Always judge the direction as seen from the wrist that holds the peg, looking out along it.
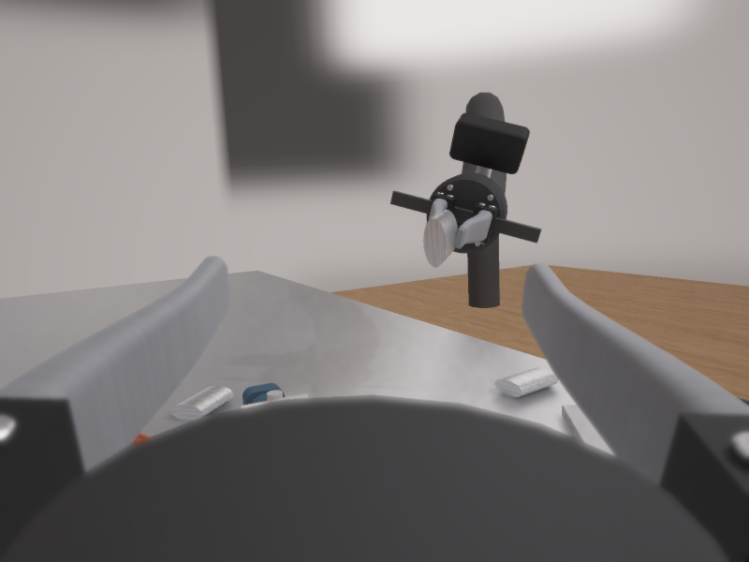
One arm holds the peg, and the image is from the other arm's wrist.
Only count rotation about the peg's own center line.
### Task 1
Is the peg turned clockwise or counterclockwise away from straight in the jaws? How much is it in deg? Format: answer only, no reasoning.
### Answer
17 deg clockwise

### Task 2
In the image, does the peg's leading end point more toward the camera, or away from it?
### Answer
Toward
